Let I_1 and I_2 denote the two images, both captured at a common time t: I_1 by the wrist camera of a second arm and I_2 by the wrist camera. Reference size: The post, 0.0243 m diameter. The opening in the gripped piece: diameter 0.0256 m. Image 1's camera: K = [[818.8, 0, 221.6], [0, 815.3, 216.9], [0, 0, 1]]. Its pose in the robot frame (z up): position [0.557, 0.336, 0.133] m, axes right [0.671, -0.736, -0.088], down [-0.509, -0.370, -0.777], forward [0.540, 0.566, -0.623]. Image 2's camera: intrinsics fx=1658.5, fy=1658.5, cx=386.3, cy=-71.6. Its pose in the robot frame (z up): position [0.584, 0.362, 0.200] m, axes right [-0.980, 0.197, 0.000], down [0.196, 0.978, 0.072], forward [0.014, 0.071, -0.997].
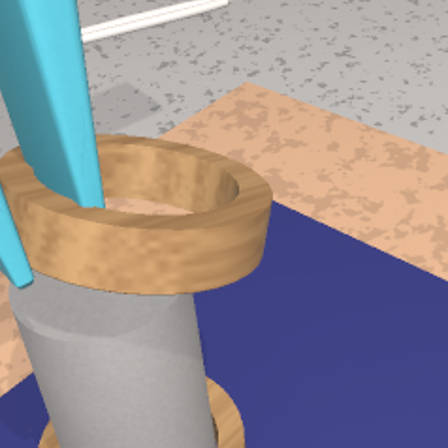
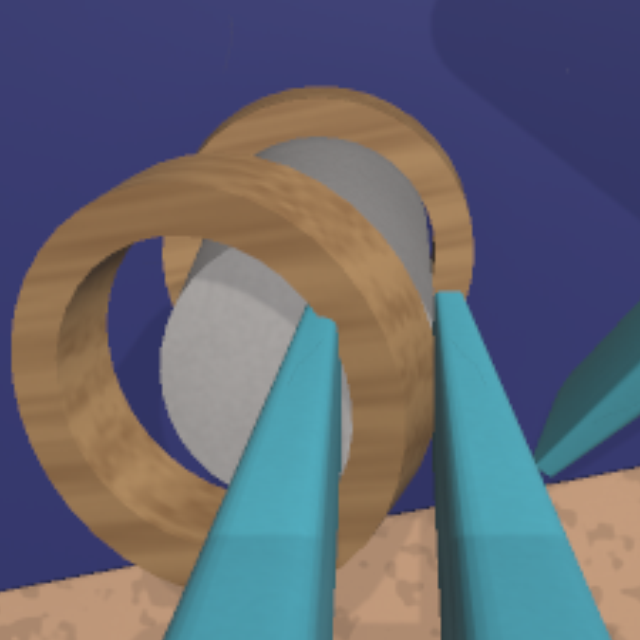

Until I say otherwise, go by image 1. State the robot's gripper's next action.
Tilt the gripped piece's back end 17° to the left and 14° nearer to the camera, pivoting on its leading end. Move the gripped piece 5.4 mm to the left and 2.0 mm further from the camera. Then push it straight on.
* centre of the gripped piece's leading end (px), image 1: (131, 234)
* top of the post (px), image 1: (98, 274)
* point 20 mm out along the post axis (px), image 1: (68, 152)
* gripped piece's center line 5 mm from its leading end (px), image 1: (135, 198)
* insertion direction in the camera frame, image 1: [0.09, 0.78, 0.62]
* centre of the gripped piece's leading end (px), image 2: (243, 351)
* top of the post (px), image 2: (300, 368)
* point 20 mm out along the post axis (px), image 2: (286, 458)
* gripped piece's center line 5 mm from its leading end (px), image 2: (216, 377)
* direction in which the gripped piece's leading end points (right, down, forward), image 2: [0.35, -0.17, 0.92]
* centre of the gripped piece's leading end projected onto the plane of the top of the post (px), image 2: (250, 324)
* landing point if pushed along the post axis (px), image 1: (140, 275)
